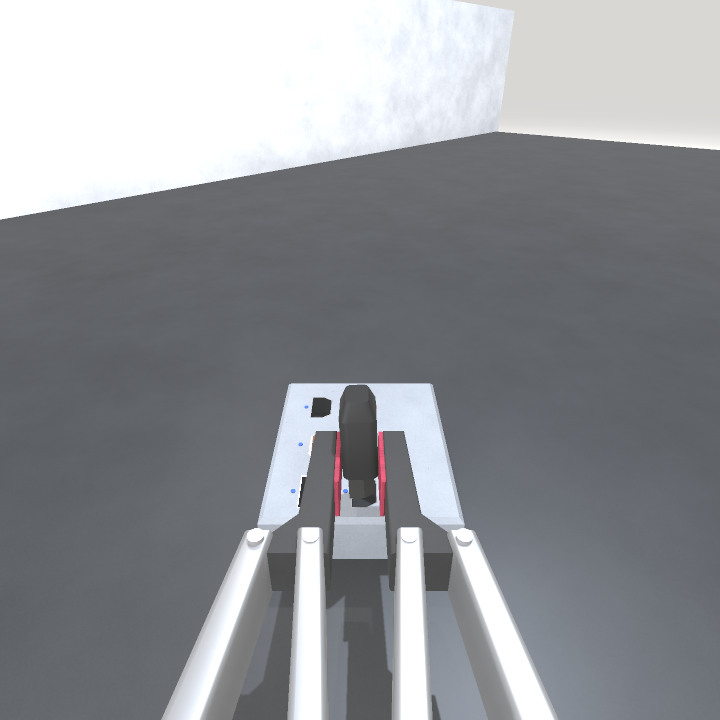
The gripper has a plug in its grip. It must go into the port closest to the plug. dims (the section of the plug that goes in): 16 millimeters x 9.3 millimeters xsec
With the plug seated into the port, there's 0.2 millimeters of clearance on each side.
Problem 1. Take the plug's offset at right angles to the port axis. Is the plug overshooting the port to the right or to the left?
left
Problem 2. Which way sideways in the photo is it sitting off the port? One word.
left
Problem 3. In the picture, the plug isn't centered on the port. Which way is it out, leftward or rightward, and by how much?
Leftward, 0.8 mm
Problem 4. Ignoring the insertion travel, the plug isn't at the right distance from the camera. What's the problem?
It's too close to the camera.
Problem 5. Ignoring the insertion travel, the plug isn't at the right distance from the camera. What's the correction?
Move it farther from the camera.
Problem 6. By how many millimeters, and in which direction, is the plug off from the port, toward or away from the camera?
5.5 mm toward the camera
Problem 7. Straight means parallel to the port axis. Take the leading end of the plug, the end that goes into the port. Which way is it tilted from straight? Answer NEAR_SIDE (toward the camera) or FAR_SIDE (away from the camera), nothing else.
NEAR_SIDE
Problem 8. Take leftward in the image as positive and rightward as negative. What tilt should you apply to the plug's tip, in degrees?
3°
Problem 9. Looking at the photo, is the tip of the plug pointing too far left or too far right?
It's pointing too far right.
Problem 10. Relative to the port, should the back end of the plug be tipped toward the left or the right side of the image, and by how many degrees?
Toward the right side, 3 degrees
